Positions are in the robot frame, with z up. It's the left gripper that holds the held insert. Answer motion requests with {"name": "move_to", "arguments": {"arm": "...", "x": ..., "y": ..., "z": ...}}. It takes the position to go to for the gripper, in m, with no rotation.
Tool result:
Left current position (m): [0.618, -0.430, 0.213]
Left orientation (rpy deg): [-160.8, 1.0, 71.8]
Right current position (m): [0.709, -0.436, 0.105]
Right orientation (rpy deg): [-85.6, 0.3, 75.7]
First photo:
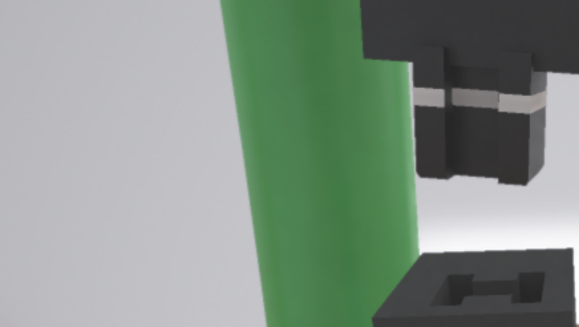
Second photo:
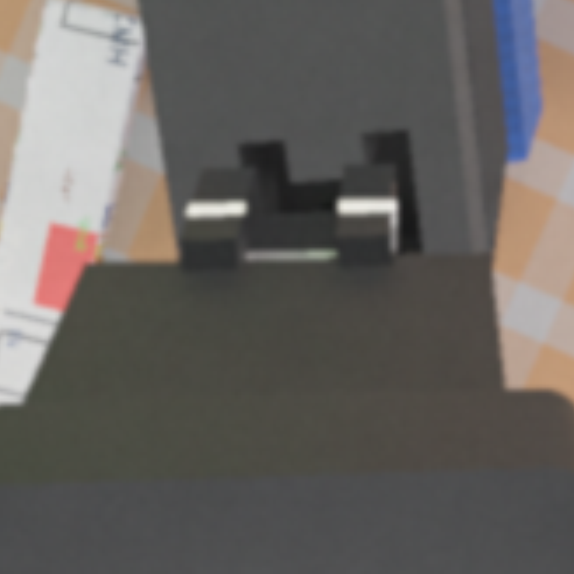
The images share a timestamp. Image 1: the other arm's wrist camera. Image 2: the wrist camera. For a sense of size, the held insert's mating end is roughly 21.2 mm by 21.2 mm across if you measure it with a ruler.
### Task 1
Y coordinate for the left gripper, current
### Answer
-0.430 m
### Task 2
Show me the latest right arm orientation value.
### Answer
[-85.6, 0.3, 75.7]
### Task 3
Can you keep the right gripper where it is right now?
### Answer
{"name": "move_to", "arguments": {"arm": "right", "x": 0.709, "y": -0.436, "z": 0.105}}
